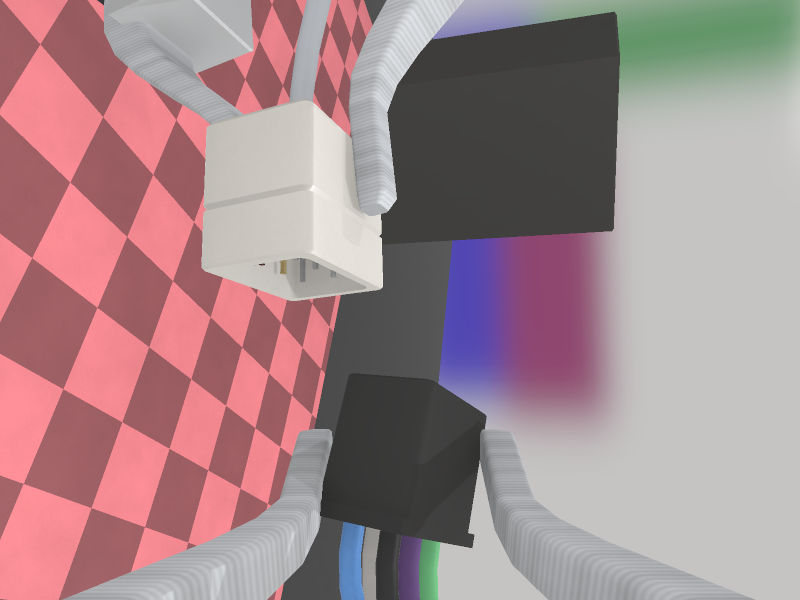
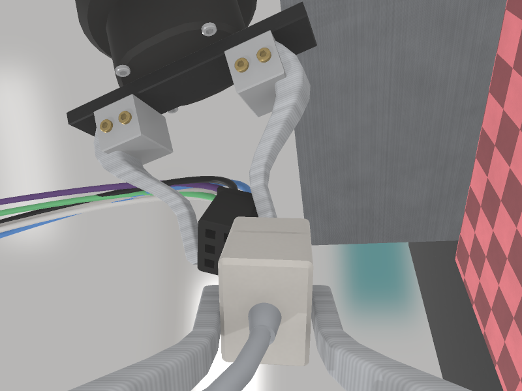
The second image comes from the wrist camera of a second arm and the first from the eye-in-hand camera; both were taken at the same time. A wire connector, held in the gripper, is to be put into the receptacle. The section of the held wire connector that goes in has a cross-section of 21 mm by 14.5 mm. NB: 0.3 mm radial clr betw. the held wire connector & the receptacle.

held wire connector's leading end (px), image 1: (420, 395)
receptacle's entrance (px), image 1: (299, 280)
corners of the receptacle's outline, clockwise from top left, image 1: (217, 271), (304, 256), (370, 288), (294, 298)
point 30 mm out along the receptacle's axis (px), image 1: (298, 473)
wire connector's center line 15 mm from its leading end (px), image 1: (401, 495)
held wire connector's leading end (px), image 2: (218, 251)
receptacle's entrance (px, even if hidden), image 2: (271, 262)
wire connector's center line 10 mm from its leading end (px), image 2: (228, 233)
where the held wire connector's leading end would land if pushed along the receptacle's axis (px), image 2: (206, 282)
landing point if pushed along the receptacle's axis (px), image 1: (416, 275)
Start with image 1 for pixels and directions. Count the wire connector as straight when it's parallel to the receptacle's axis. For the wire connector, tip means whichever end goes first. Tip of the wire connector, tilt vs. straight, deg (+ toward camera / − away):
-6°
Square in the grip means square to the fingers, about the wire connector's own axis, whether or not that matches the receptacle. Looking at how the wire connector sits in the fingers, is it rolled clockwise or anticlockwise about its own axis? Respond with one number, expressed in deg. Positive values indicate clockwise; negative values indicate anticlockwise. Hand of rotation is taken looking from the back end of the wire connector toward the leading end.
-30
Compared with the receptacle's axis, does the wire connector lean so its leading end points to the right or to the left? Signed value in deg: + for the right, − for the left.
+14
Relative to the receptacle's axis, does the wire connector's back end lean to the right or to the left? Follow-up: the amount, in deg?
14° left
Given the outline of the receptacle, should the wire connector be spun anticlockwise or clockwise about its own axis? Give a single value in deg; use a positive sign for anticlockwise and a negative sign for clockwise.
-7
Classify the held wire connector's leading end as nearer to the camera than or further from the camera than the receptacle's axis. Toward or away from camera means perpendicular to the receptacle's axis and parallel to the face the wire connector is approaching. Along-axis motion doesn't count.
nearer
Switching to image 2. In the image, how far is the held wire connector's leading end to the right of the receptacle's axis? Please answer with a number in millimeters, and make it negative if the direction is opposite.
-15
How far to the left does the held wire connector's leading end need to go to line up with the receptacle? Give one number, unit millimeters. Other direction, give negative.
-15
